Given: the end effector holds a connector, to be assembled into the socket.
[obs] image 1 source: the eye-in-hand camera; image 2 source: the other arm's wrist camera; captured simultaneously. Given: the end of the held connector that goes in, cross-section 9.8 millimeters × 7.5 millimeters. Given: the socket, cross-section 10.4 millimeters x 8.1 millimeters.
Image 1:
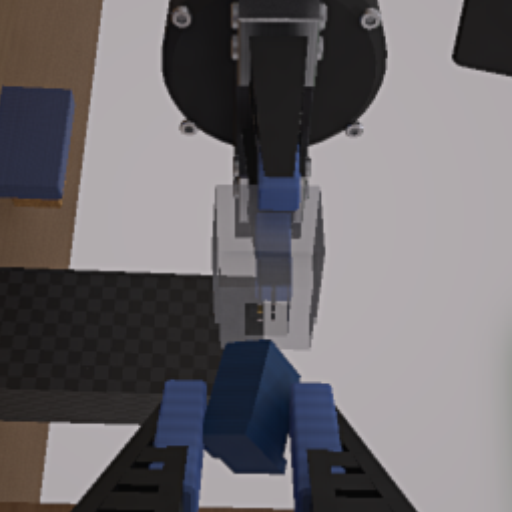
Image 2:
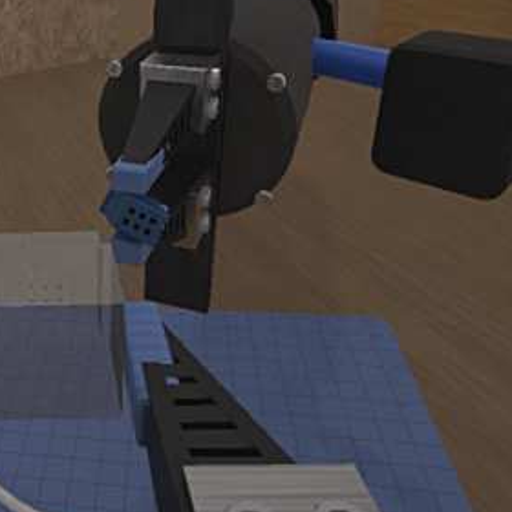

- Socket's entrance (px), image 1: [266, 320]
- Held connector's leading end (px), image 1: [264, 357]
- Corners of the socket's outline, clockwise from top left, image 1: [244, 303], [290, 303], [287, 336], [244, 335]
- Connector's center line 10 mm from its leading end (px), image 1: [248, 420]
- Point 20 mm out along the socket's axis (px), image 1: [267, 419]
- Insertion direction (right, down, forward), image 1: [0.03, -0.73, 0.68]
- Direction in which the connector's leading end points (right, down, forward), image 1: [0.24, -0.74, 0.62]
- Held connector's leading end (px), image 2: [141, 222]
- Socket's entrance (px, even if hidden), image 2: [43, 275]
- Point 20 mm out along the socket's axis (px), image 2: [41, 223]
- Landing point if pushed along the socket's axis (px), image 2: [158, 277]
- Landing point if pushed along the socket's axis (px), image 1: [264, 247]
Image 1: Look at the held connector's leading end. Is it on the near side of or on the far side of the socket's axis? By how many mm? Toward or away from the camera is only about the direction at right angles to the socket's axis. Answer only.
20.7 mm to the near side
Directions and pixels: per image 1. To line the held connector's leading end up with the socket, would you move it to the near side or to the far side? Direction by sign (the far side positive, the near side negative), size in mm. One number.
20.7
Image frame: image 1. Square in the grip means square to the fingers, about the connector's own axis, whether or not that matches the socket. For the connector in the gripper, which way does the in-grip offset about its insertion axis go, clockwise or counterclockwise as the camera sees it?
counterclockwise
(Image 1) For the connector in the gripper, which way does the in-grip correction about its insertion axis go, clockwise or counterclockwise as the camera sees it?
clockwise
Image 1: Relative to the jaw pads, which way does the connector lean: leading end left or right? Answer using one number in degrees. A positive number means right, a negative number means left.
13
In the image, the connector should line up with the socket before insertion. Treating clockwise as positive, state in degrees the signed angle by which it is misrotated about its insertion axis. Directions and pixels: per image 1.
-29°
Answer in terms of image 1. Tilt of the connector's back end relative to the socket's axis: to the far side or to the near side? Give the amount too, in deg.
2° to the far side
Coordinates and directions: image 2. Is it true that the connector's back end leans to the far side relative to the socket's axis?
Yes
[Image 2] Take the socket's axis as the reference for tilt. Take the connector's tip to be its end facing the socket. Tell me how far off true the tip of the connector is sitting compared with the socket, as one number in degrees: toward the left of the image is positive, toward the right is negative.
-5°
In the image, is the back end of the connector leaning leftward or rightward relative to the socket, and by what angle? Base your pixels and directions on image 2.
Leftward, 5°
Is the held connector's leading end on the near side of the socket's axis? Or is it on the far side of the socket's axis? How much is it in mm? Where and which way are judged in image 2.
4.1 mm to the far side
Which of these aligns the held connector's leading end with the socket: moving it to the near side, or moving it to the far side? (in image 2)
Near side
